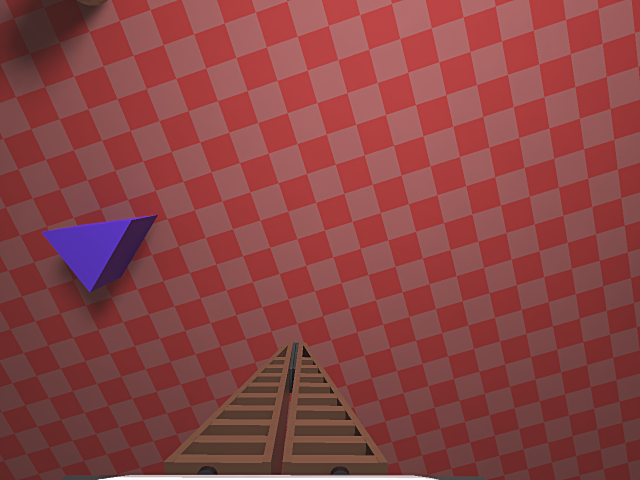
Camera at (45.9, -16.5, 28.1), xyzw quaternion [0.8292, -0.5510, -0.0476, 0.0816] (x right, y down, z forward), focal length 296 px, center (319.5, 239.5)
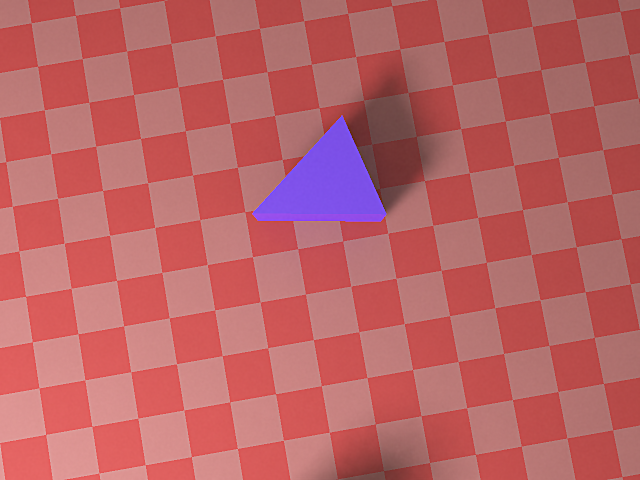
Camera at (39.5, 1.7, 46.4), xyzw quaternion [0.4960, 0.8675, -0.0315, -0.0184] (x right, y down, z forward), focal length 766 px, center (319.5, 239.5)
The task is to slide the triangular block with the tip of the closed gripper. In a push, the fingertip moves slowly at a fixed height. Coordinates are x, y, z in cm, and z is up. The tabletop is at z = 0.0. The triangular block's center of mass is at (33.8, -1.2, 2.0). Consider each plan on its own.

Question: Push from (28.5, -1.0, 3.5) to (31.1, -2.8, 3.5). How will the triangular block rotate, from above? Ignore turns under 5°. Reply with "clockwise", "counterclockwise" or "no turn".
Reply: counterclockwise

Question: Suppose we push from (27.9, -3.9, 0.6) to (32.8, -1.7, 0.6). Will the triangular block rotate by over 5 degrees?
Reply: Yes.

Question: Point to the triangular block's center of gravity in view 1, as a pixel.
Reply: (105, 243)

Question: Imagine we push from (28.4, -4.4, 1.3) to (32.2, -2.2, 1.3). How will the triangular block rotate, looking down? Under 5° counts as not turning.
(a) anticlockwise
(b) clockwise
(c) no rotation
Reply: b

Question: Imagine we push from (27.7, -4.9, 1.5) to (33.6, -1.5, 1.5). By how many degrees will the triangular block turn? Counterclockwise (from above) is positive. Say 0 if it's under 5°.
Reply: -22

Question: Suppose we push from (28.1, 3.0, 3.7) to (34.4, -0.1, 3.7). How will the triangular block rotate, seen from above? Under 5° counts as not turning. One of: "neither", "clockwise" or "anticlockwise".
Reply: clockwise

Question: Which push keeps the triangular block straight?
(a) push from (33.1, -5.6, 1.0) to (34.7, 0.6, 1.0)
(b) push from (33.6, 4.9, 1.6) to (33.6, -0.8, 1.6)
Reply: (b)
